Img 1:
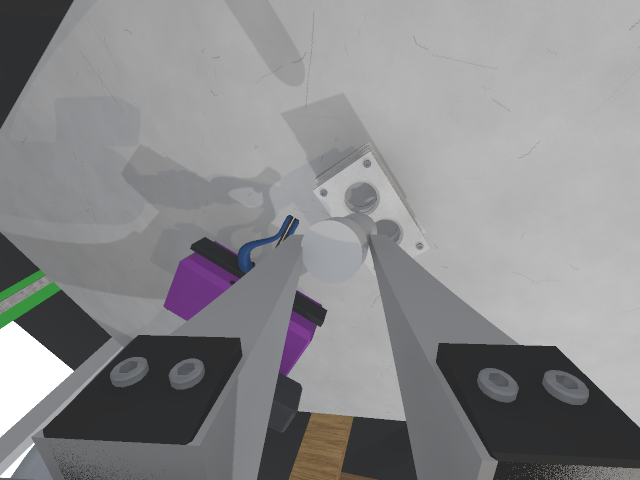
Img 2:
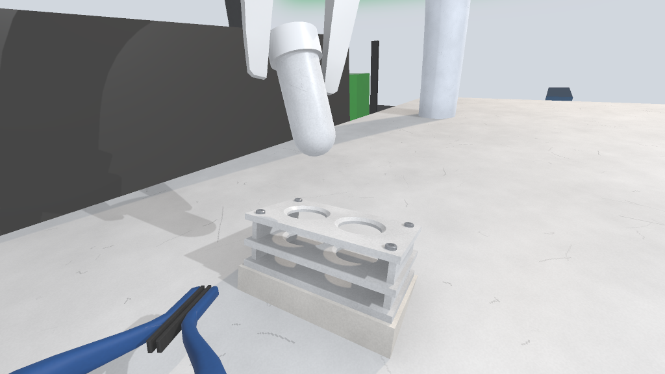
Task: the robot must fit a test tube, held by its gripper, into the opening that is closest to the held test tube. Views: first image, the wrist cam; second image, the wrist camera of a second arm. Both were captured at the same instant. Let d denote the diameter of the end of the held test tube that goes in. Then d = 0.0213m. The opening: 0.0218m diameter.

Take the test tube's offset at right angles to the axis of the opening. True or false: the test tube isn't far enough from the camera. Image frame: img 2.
True

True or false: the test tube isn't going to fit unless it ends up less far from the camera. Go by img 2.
False

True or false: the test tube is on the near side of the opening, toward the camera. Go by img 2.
True

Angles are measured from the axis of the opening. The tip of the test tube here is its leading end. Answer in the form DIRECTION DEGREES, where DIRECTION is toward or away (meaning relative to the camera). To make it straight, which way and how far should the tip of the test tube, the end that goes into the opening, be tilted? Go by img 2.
away 7

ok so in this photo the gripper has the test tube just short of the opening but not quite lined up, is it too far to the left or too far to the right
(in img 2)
too far to the right

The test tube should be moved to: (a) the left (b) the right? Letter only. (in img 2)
a

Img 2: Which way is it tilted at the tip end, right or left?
right

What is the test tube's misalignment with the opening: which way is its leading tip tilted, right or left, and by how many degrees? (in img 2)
Right, 17 degrees
